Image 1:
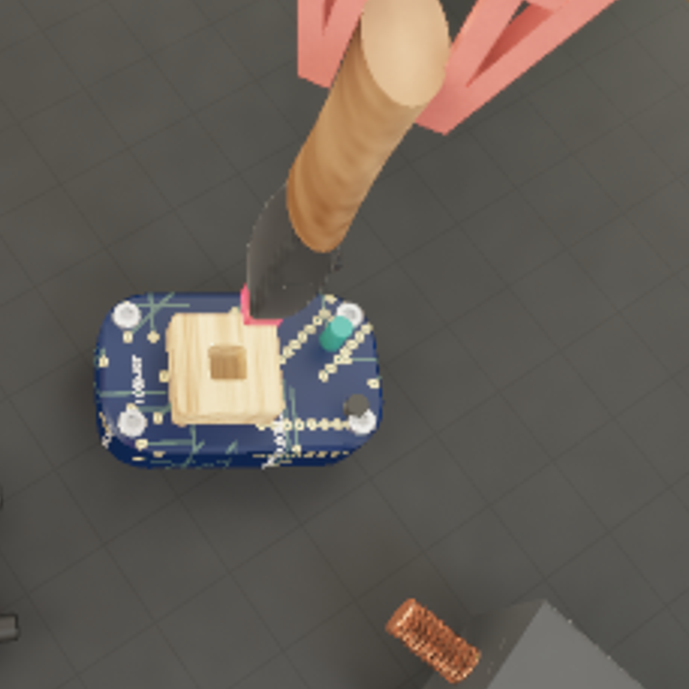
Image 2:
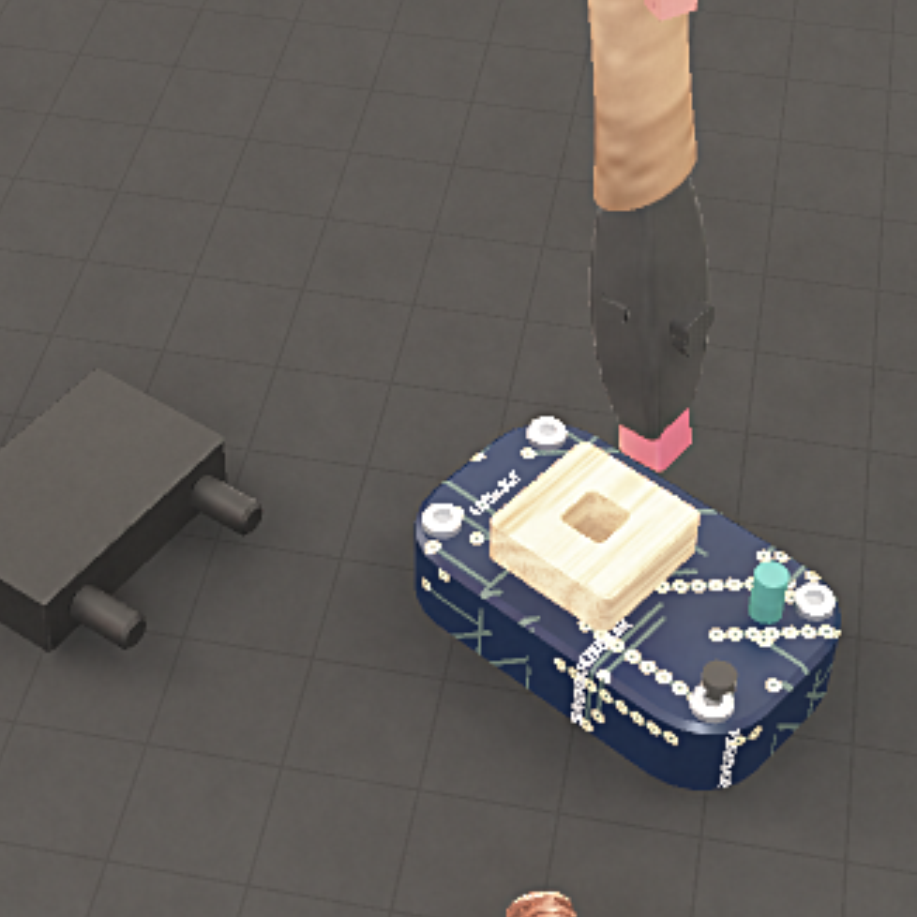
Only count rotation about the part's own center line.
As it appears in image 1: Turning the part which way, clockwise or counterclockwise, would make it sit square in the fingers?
Clockwise
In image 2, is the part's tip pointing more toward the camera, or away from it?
Away
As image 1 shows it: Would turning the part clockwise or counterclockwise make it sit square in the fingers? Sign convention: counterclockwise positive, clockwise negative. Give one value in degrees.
-26
